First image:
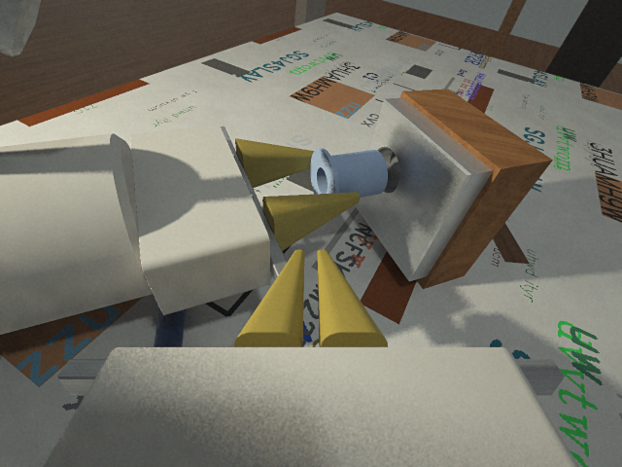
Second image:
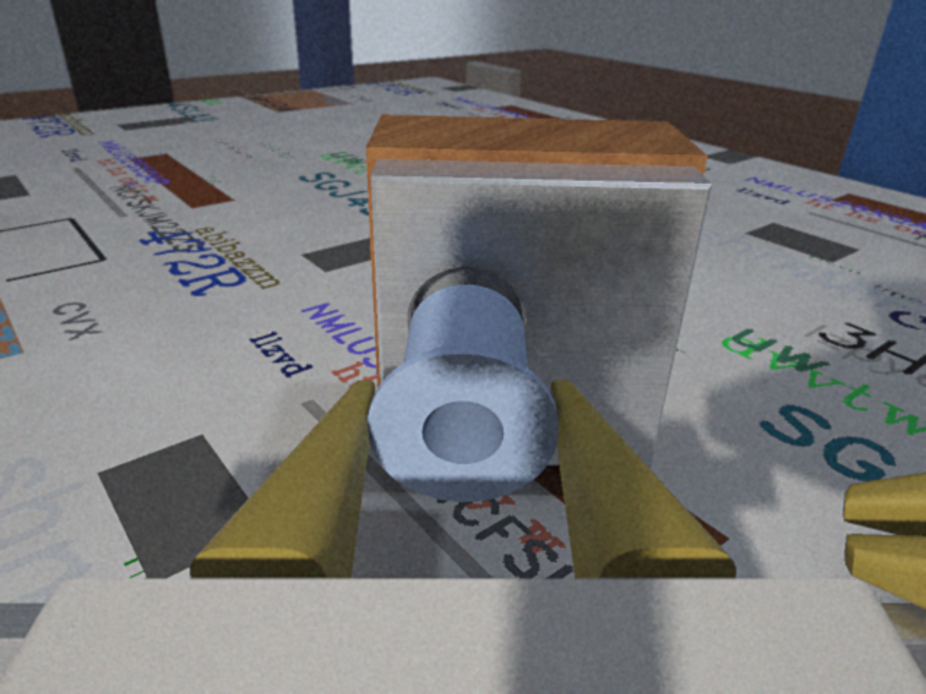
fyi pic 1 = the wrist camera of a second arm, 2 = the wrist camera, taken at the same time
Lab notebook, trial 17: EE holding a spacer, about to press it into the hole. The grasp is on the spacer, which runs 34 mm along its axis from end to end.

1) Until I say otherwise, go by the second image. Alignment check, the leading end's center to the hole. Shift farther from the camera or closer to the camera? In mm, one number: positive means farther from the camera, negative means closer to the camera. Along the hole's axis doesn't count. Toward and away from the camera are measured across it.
0.1

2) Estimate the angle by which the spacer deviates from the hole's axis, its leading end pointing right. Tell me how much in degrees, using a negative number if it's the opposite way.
1.5

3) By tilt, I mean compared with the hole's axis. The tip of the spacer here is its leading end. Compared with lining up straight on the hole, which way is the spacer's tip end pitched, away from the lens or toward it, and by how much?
Toward the lens, 2.2°

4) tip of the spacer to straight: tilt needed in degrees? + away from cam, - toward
+2.2°
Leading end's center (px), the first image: (375, 172)
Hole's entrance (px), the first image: (384, 170)
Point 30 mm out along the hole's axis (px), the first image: (340, 177)
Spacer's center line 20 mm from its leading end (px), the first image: (344, 177)
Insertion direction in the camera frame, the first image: [0.91, -0.19, 0.35]
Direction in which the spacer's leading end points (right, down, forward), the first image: [0.93, -0.20, 0.31]
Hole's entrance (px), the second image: (466, 321)
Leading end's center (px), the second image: (466, 335)
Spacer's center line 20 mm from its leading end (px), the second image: (464, 388)
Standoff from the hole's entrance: 6.8 mm
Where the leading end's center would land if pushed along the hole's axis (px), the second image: (466, 321)
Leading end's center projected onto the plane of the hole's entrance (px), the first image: (384, 170)

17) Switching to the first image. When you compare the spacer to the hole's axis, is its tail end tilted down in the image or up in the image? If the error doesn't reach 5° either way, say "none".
none

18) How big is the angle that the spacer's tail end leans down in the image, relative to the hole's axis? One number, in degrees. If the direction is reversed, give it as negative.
0.8
